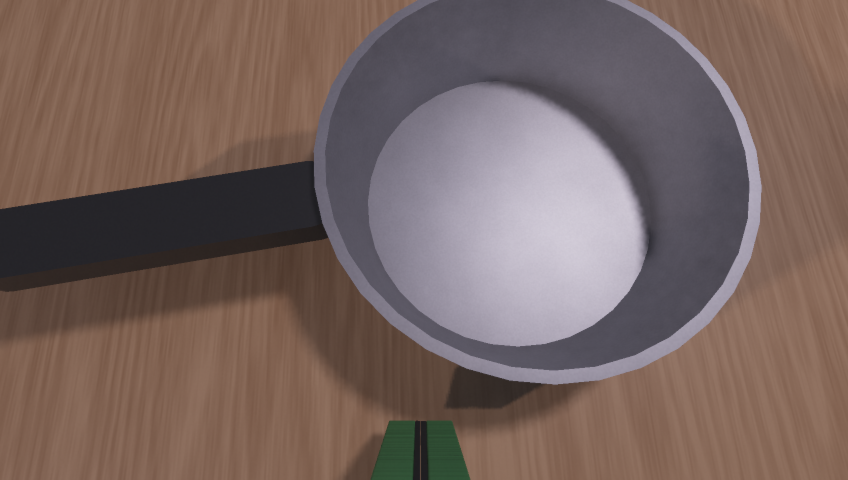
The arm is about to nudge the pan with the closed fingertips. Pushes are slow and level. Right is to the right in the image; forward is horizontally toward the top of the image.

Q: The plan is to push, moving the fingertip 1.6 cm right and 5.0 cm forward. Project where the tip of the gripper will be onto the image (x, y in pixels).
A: (466, 285)

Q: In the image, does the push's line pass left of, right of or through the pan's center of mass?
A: Through it

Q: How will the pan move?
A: It slides along with almost no turn.
